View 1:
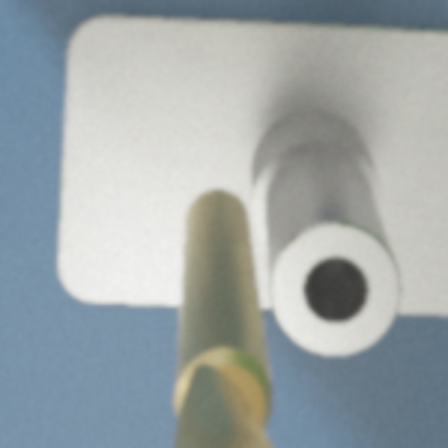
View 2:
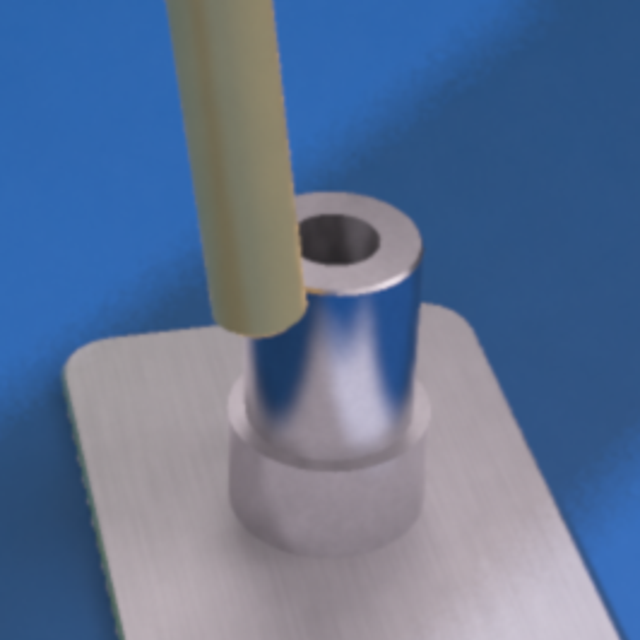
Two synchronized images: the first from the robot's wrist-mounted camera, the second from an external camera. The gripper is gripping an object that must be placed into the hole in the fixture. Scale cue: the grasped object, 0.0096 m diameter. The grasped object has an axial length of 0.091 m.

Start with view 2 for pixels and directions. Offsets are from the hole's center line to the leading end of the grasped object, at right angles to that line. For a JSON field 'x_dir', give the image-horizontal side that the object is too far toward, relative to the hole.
left

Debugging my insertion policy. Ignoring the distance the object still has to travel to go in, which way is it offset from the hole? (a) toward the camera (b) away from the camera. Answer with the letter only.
a

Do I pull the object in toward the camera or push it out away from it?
Push it out away from the camera, 21 mm.

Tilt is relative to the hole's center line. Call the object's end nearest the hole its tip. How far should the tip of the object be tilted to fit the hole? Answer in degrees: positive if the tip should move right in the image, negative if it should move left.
-6°

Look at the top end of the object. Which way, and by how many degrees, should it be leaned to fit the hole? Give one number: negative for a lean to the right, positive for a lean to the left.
-6°
